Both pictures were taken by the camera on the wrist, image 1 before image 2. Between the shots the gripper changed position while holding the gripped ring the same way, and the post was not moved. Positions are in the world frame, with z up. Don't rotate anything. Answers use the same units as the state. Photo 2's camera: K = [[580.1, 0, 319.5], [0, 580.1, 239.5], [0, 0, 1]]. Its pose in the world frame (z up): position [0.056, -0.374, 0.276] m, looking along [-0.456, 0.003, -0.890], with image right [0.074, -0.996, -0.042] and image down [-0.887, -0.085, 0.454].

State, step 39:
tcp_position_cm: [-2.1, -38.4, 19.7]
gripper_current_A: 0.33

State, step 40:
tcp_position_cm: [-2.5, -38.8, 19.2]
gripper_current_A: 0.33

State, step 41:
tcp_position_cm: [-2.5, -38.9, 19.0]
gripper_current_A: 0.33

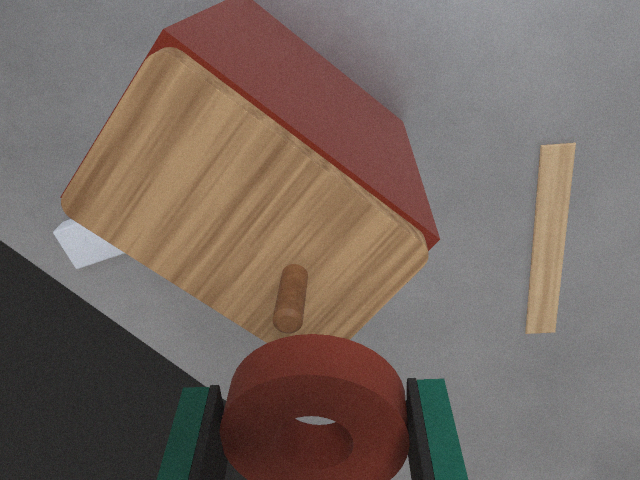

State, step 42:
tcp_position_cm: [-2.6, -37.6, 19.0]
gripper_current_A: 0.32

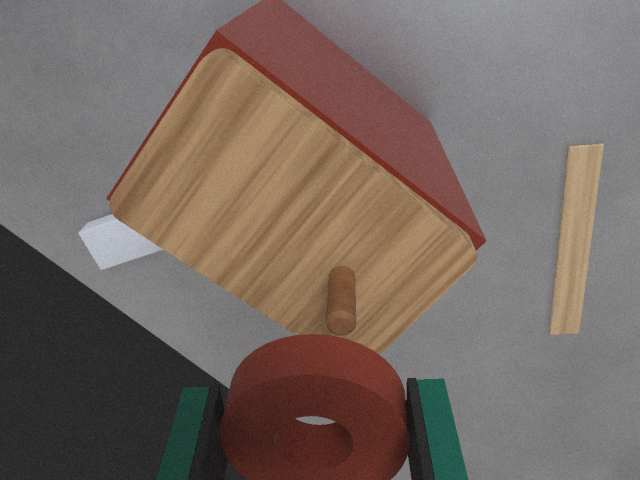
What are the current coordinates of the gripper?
[-2.6, -37.6, 19.0]

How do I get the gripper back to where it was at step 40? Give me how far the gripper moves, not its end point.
[0.1, -1.2, 0.2]

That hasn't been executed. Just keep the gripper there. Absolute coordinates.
[-2.6, -37.6, 19.0]

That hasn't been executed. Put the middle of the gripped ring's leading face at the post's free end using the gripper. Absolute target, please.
[-2.7, -38.1, 16.2]
